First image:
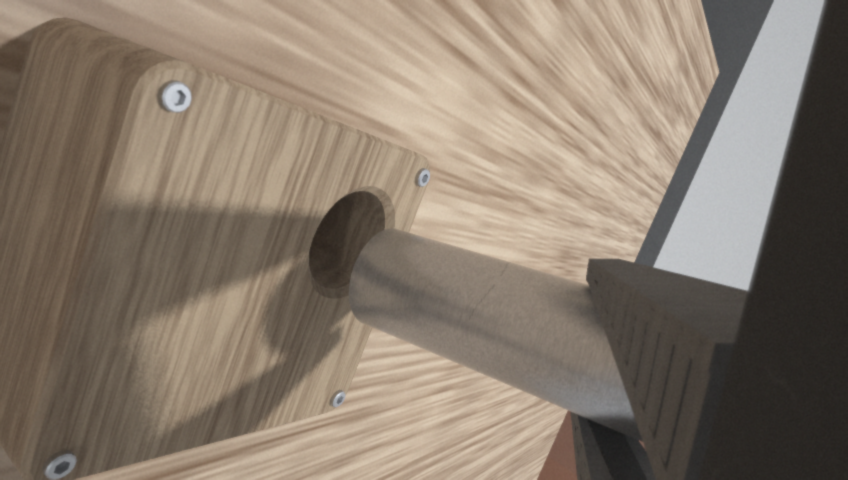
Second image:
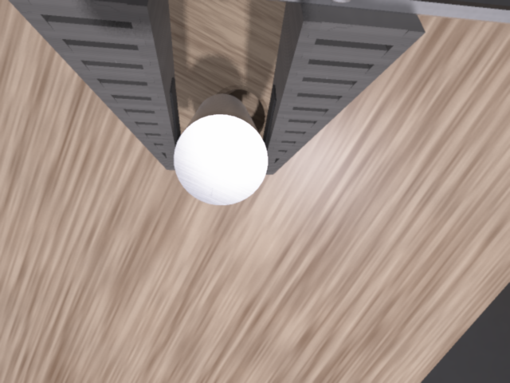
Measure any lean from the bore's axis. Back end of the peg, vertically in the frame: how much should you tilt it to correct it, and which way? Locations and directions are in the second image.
3°, up
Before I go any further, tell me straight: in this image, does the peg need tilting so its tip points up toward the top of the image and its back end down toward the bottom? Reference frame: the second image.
No
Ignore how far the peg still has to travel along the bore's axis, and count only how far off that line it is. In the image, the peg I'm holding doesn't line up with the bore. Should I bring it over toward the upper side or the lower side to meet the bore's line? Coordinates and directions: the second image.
upper
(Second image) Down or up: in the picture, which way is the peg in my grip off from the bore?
down
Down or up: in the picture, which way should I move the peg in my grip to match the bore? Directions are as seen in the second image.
up
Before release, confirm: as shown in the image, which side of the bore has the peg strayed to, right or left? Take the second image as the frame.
Left
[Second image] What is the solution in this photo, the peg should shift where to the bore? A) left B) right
B
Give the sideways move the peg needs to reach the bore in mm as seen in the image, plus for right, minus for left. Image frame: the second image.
+5.9 mm
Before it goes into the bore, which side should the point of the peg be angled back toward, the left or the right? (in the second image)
It should be angled back toward the right.
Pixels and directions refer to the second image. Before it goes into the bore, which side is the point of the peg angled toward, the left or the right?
It's angled toward the left.
